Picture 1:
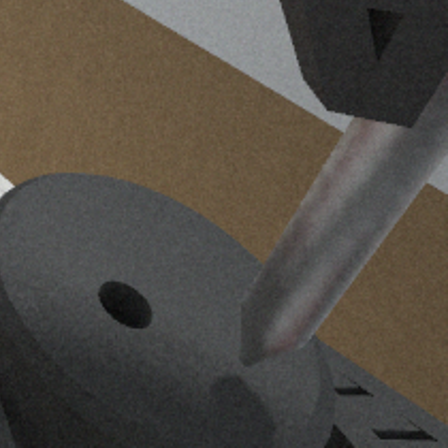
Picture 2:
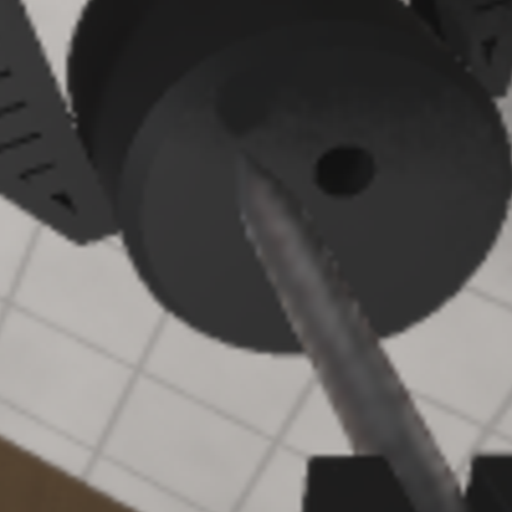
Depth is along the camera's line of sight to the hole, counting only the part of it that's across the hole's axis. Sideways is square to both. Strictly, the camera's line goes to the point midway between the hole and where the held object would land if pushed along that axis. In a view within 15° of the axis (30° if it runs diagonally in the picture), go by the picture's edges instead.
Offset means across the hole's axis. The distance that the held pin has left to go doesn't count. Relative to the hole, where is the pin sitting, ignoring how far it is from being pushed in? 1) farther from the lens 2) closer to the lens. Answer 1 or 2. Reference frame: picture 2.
2
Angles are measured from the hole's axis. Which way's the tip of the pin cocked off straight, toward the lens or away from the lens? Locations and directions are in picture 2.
Away
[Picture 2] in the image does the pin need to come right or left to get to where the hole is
right
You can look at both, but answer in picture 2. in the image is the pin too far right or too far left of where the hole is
too far left
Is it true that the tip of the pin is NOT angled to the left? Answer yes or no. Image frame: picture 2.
yes
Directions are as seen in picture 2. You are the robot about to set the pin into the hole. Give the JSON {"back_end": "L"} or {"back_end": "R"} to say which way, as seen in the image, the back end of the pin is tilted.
{"back_end": "L"}
